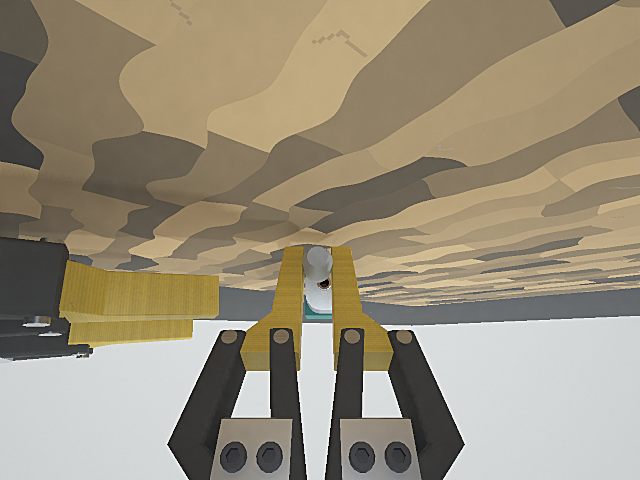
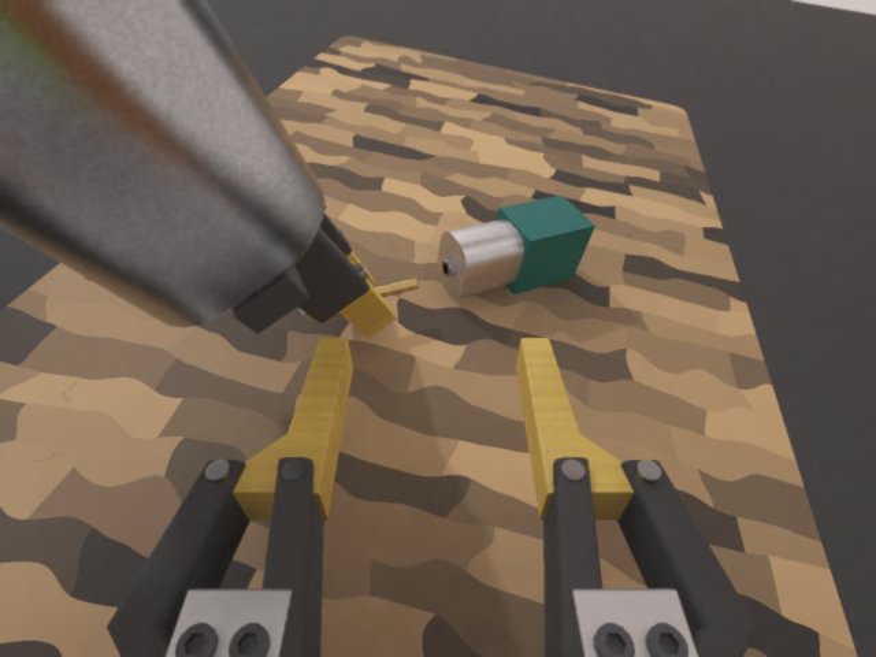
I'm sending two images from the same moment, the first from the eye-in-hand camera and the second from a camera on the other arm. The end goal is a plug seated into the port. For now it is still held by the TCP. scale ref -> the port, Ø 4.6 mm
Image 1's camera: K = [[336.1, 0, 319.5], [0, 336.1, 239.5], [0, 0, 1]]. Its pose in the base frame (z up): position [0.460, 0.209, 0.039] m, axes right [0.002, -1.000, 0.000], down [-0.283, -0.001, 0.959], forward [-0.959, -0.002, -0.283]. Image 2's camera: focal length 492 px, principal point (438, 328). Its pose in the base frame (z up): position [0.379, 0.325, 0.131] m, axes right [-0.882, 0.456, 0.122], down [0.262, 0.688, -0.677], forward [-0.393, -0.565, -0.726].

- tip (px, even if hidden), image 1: (317, 276)
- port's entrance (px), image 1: (324, 282)
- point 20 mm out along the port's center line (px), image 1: (325, 275)
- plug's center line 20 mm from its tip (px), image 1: (317, 268)
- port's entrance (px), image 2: (445, 268)
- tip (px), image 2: (417, 283)
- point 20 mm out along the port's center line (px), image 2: (396, 280)
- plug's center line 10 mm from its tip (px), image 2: (391, 289)
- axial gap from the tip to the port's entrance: 13.3 mm
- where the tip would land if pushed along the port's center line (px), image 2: (449, 275)
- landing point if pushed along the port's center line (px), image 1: (317, 281)
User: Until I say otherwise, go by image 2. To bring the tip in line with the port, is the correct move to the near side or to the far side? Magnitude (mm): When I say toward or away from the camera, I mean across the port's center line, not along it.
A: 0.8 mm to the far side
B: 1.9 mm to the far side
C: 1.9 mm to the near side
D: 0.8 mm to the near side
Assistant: B
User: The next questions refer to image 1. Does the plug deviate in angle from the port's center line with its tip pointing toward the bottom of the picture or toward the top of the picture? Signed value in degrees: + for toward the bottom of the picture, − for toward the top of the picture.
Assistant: -0.8
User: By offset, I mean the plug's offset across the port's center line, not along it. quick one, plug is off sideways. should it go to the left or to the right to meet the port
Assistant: to the right
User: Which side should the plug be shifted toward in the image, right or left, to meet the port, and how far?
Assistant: Right, 3.3 mm
